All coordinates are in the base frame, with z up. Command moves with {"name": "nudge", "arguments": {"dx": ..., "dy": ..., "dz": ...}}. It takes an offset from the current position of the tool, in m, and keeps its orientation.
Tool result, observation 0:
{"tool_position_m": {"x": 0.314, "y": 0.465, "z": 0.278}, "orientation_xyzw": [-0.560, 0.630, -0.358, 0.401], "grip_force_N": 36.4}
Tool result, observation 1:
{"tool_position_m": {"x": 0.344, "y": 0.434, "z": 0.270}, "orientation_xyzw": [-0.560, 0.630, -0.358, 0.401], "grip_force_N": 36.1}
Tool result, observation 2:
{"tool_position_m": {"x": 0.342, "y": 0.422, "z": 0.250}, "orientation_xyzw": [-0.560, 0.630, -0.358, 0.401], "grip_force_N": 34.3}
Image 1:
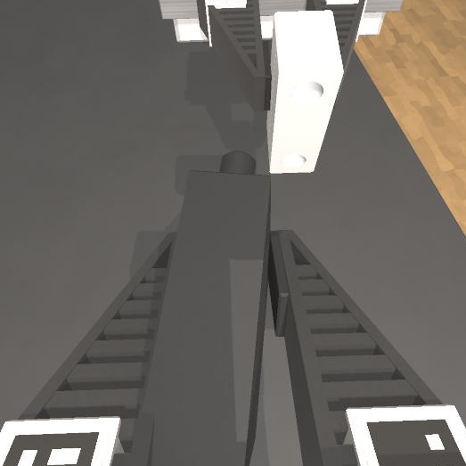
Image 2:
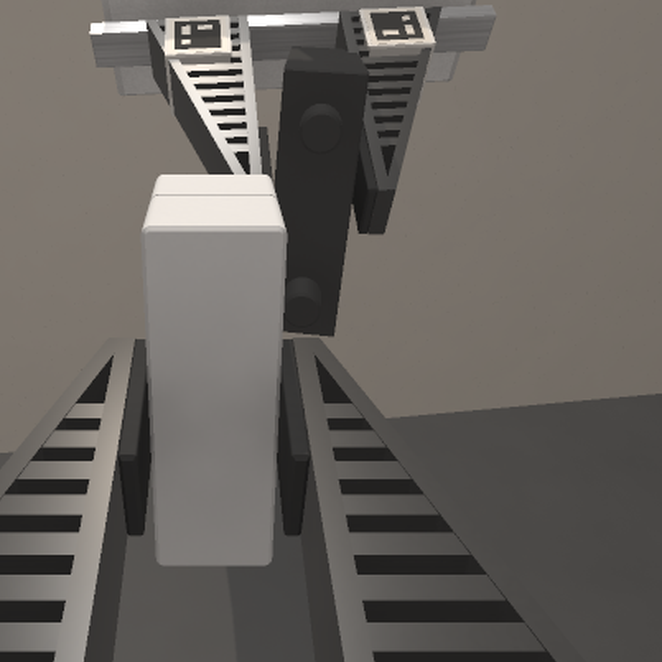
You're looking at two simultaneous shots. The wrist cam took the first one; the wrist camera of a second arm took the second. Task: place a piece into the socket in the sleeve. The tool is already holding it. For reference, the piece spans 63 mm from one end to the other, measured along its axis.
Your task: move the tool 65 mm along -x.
{"name": "nudge", "arguments": {"dx": -0.065, "dy": 0.000, "dz": 0.000}}

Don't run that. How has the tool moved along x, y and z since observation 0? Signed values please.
{"x": 0.028, "y": -0.043, "z": -0.028}
